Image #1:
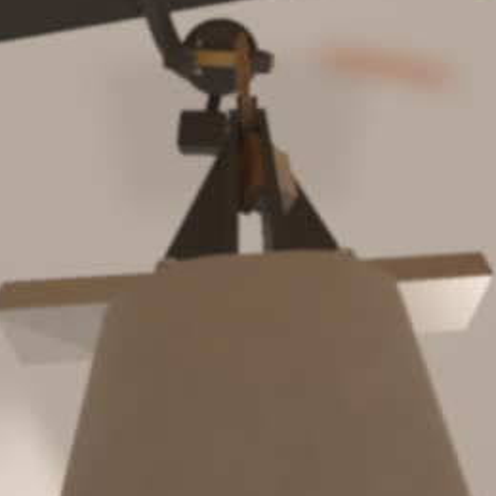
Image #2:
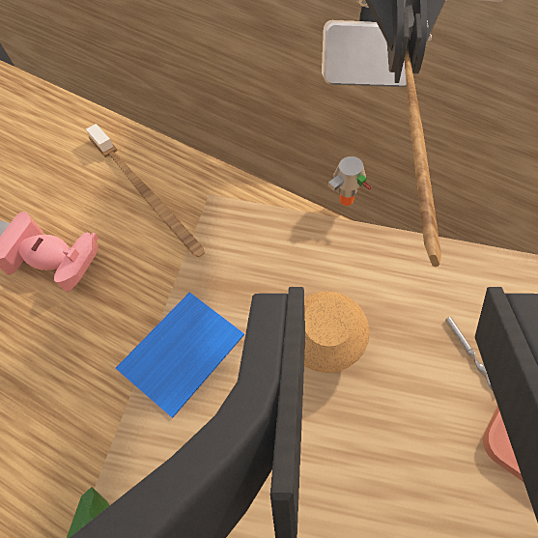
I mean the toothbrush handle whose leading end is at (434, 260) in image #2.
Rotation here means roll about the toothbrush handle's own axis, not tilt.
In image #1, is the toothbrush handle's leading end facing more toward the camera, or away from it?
Away
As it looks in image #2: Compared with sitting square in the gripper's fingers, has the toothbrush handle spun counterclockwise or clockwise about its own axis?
Counterclockwise
